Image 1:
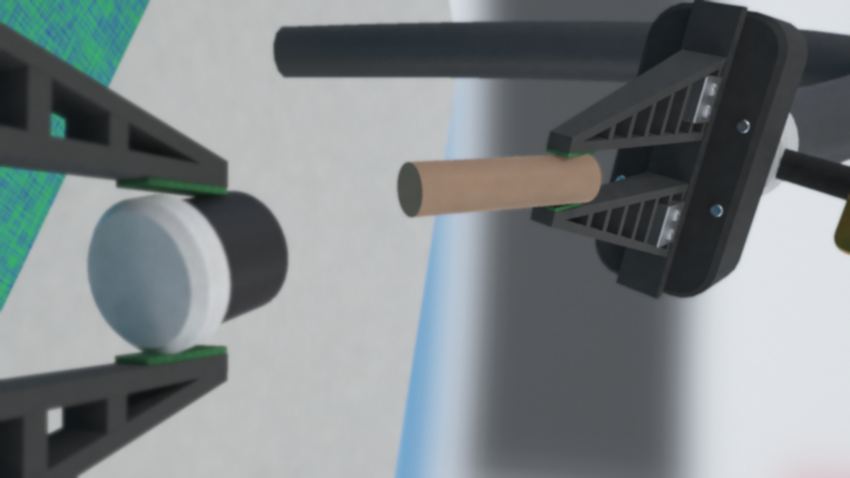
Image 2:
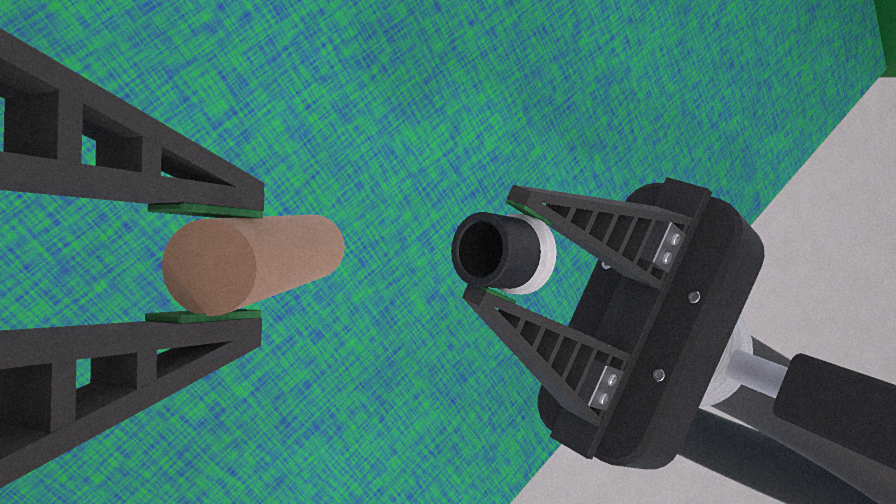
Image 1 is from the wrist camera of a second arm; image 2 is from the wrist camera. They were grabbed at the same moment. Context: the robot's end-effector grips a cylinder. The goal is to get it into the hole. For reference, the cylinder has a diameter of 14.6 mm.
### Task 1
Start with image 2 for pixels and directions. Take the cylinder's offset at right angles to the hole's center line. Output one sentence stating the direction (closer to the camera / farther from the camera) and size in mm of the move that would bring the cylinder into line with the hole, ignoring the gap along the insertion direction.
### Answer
Move it 2.6 mm farther from the camera.
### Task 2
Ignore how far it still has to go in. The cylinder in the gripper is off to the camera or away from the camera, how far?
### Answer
To the camera, 2.6 mm.
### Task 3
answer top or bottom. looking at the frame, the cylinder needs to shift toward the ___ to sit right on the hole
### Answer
top
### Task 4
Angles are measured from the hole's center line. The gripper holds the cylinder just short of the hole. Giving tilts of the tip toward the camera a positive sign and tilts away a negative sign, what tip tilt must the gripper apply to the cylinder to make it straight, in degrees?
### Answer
+36°
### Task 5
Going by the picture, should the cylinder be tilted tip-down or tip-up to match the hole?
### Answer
tip-down
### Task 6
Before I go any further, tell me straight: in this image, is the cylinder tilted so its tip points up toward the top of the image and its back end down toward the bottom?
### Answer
Yes
